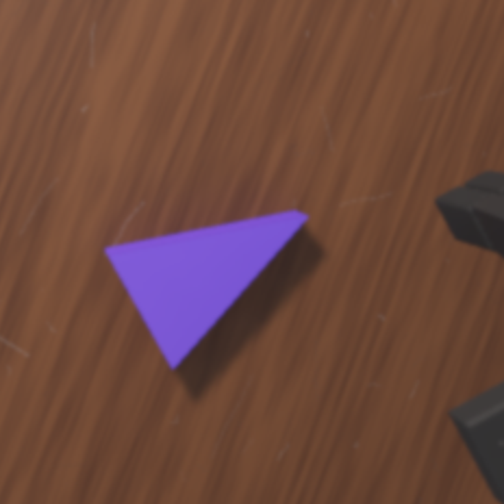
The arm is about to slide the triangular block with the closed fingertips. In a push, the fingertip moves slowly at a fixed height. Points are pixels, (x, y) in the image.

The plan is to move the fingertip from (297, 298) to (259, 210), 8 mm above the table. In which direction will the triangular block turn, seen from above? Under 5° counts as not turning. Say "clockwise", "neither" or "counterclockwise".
counterclockwise
